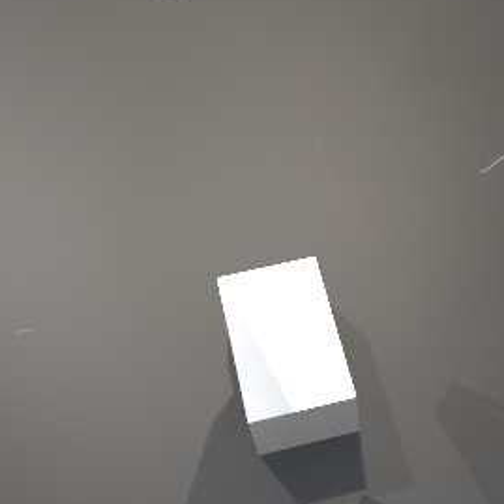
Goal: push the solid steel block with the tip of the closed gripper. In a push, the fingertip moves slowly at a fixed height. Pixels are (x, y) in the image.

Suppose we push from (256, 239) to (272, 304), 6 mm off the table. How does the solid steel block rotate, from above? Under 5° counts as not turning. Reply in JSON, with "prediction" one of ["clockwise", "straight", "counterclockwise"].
{"prediction": "straight"}
